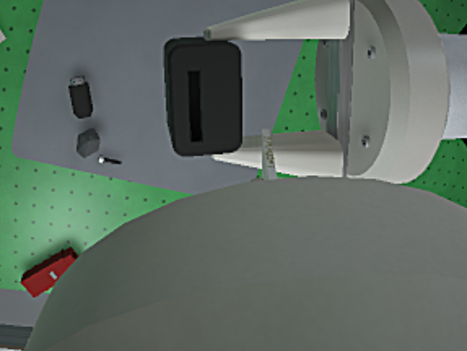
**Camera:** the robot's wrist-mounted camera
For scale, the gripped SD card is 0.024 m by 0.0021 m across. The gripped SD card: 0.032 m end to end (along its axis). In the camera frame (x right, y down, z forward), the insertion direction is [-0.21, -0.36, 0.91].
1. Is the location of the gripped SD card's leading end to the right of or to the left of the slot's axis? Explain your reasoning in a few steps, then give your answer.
Leading end at (265, 164), slot at (195, 106)
Gap along the axis ≈ 29.1 mm
Pushed straight in, it lands at (244, 138)
Its miss has a component of 49.0 px to the right
Scale that way ≈ 2.75 px/mm
Offset = 49.0 / 2.75 = 17.8 mm
=> Right

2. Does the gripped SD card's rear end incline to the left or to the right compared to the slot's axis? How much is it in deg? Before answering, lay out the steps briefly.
Leading end at (265, 164)
10 mm back along its center line: (267, 180)
If it were straight, that would be at (274, 176)
The difference has a component of 6.6 px to the left
At about 3.35 px/mm, that's 6.6 / 3.35 = 2.0 mm
Its rear end leans asin(2.0 / 10) = 12° that way, so its leading end points to the right
=> Left, 12 degrees

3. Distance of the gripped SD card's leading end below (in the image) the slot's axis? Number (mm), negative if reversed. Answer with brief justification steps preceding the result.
Leading end at (265, 164), slot at (195, 106)
Gap along the axis ≈ 29.1 mm
Pushed straight in, it lands at (244, 138)
Its miss has a component of 34.2 px toward the bottom of the picture
Scale that way ≈ 2.68 px/mm
Offset = 34.2 / 2.68 = 12.8 mm
=> 12.8

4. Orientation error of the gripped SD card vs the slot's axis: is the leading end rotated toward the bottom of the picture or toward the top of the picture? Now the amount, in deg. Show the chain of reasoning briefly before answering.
Leading end at (265, 164)
10 mm back along its center line: (267, 180)
If it were straight, that would be at (274, 176)
The difference has a component of 3.9 px toward the bottom of the picture
At about 3.21 px/mm, that's 3.9 / 3.21 = 1.2 mm
Its rear end leans asin(1.2 / 10) = 7° that way, so its leading end points toward the top of the picture
=> Up, 7 degrees

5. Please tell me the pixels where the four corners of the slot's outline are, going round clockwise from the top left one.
(188, 71), (199, 70), (202, 141), (191, 141)

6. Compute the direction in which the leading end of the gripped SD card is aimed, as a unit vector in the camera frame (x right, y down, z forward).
[-0.01, -0.47, 0.88]

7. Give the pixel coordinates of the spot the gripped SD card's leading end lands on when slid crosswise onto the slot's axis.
(206, 128)
